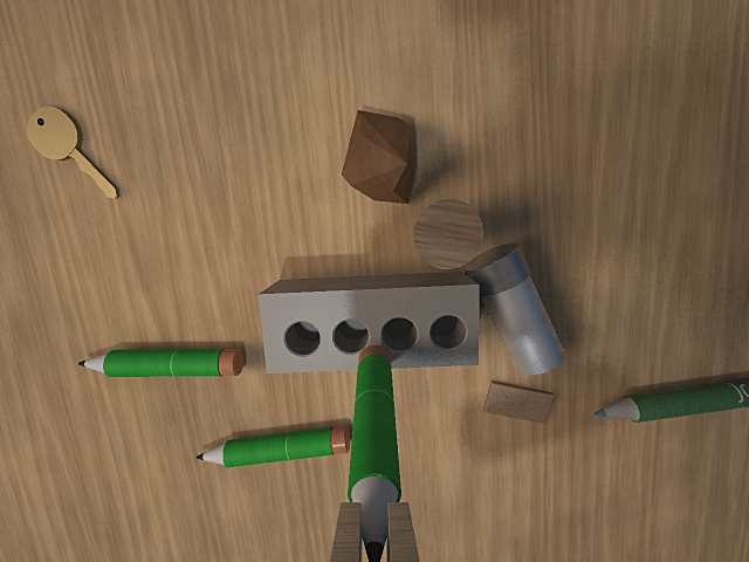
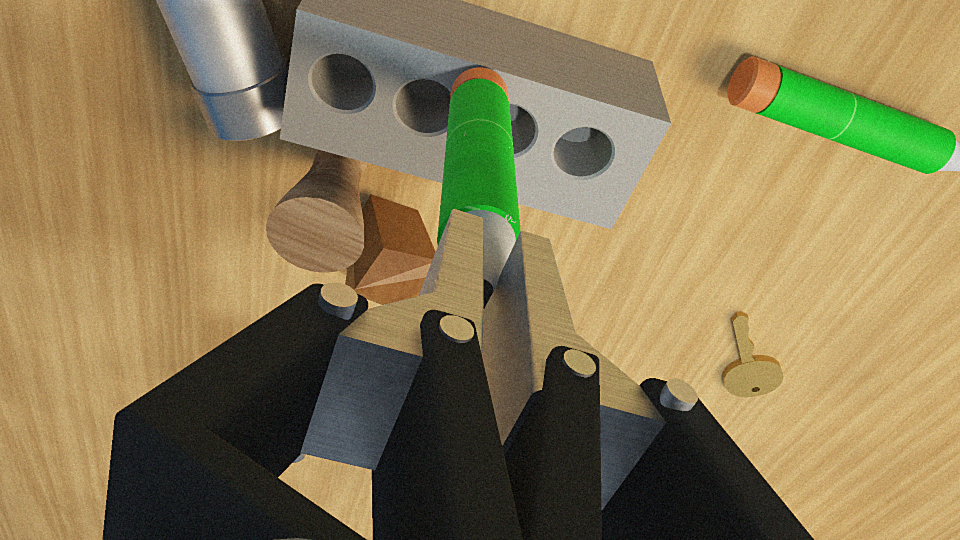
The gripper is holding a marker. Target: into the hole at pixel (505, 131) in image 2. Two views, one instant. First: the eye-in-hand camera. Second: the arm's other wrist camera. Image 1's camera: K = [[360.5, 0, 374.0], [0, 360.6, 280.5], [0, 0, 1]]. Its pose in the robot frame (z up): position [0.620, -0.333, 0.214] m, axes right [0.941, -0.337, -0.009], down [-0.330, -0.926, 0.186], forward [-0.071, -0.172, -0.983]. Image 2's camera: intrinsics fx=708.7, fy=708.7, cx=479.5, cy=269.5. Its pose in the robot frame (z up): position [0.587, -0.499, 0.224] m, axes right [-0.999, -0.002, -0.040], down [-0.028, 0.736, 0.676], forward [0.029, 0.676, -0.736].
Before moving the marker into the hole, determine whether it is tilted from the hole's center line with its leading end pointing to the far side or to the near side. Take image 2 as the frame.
far side
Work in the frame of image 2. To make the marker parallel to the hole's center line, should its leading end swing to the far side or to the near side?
near side
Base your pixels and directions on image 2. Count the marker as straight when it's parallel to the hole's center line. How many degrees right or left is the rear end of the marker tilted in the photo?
2° right.
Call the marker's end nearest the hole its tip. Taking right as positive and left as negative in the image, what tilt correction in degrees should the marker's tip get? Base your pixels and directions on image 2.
2°
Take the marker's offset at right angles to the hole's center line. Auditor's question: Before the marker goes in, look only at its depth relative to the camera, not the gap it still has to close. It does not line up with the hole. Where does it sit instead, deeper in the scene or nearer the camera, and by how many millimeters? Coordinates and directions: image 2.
Nearer the camera, 13 mm
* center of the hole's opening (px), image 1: (351,337)
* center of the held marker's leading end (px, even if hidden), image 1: (374,358)
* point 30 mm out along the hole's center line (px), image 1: (346,360)
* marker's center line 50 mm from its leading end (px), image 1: (374,428)
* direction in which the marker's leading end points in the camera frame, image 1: [0.00, -0.32, 0.95]
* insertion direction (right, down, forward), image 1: [0.01, -0.19, 0.98]
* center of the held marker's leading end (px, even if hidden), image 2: (479,94)
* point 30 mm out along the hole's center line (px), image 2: (504,191)
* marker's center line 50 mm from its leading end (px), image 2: (479,175)
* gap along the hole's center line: 3 mm
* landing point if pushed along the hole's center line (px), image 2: (479,89)
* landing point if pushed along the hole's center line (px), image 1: (374,356)
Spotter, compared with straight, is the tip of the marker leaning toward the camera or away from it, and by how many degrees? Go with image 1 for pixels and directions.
Toward the camera, 8°
